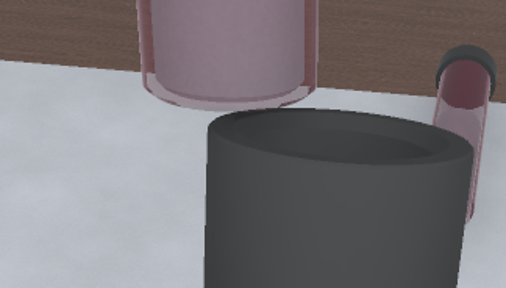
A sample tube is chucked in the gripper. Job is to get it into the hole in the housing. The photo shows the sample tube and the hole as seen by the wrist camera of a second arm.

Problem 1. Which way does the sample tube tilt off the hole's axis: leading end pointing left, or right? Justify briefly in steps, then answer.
Leading end at (230, 89)
10 mm back along its center line: (228, 17)
If it were straight, that would be at (233, 16)
The difference has a component of 4.2 px left
At about 7.25 px/mm, that's 4.2 / 7.25 = 0.6 mm
Its back end leans asin(0.6 / 10) = 3° that way, so its leading end points right
Final answer: right
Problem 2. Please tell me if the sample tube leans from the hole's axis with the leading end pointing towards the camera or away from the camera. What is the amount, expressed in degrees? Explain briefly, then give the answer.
If it were straight, the sample tube would be seen about 81° from end-on
It's seen about 75° from end-on
Its back end leans 81 - 75 = 6° towards the camera, so its leading end points away from the camera
Final answer: away, 6°
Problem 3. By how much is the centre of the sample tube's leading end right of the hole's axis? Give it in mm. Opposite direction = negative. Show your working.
Leading end at (230, 89), hole at (342, 133)
Gap along the axis ≈ 2.6 mm
Pushed straight in, it lands at (230, 107)
Its miss has a component of 113.2 px left
Scale that way ≈ 7.17 px/mm
Offset = 113.2 / 7.17 = 15.8 mm
Final answer: -15.8
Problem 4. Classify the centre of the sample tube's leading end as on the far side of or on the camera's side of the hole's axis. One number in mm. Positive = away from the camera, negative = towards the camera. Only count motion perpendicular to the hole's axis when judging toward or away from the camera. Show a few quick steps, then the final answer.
Leading end at (230, 89), hole at (342, 133)
Gap along the axis ≈ 2.6 mm
Pushed straight in, it lands at (230, 107)
Its miss has a component of 17.1 px away from the camera
Scale that way ≈ 1.37 px/mm
Offset = 17.1 / 1.37 = 12.5 mm
Final answer: 12.5
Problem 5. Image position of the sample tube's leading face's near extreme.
(226, 112)
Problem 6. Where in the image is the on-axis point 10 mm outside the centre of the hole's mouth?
(348, 57)
